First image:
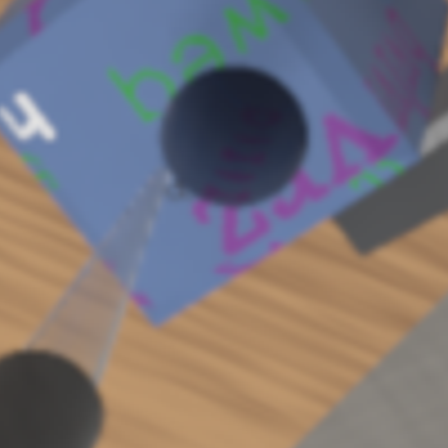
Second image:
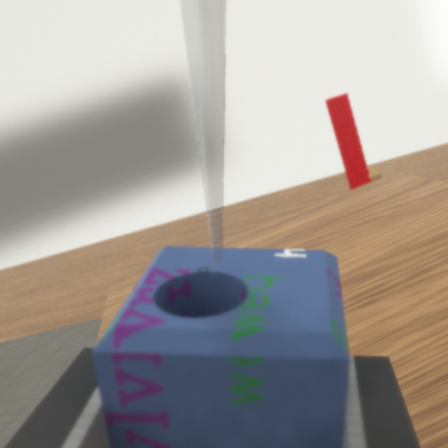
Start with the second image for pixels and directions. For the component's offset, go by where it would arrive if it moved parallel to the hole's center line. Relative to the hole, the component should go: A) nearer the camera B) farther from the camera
A

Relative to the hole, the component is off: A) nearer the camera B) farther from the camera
B

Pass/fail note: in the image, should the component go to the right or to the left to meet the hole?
To the left

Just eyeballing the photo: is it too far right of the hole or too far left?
It's too far right.

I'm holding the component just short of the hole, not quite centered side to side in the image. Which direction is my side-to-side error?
Rightward.
